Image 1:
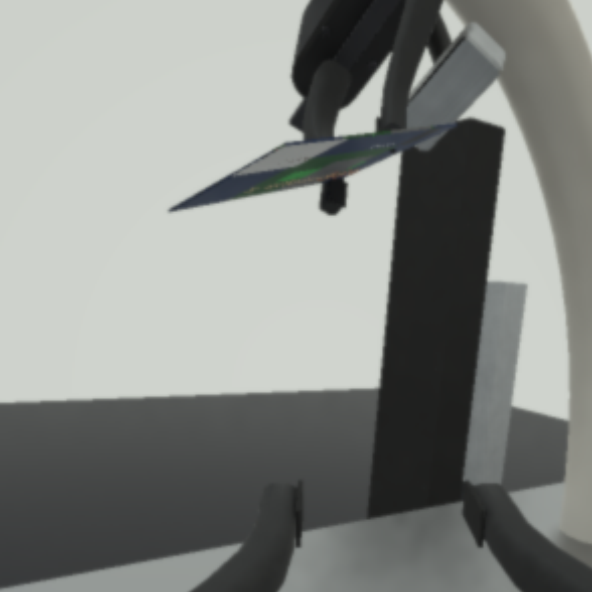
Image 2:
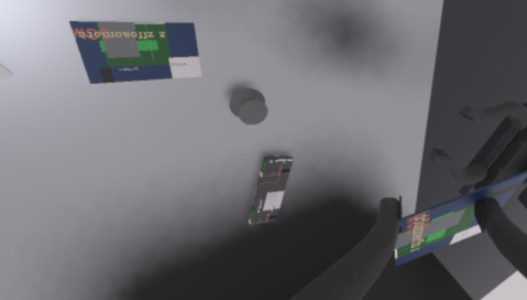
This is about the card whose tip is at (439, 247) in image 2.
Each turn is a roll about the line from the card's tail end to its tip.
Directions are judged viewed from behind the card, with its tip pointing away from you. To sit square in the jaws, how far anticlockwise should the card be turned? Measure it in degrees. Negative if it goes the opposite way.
-21
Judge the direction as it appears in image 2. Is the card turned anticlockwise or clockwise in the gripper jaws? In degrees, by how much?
21° anticlockwise
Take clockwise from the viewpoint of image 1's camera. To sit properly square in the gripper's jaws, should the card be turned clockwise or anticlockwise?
Anticlockwise
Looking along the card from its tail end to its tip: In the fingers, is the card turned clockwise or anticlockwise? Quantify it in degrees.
21° anticlockwise
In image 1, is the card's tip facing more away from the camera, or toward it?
Toward
